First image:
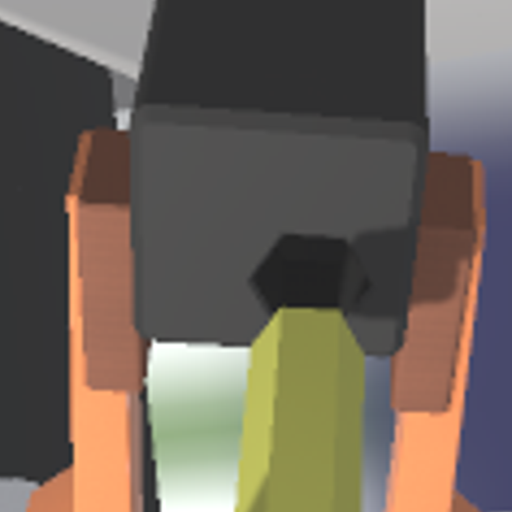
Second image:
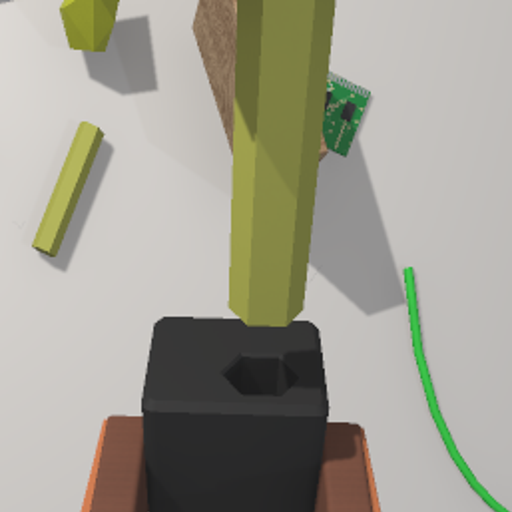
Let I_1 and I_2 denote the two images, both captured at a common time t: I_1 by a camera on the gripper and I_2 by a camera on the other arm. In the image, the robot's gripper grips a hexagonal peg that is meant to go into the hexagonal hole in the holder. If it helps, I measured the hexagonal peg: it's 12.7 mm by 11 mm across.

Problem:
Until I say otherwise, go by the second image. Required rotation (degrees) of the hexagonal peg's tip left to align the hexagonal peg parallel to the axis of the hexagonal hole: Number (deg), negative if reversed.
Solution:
0
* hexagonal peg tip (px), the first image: (307, 351)
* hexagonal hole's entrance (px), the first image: (310, 285)
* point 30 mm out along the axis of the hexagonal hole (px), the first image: (302, 444)
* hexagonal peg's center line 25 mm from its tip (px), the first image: (299, 495)
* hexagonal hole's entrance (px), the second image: (261, 373)
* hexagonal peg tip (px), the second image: (265, 308)
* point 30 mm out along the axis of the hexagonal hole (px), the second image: (272, 213)
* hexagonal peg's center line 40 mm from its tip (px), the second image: (283, 43)
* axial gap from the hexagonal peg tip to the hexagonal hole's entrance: 13.4 mm
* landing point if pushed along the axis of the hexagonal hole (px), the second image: (261, 373)
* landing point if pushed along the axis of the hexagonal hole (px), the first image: (310, 285)
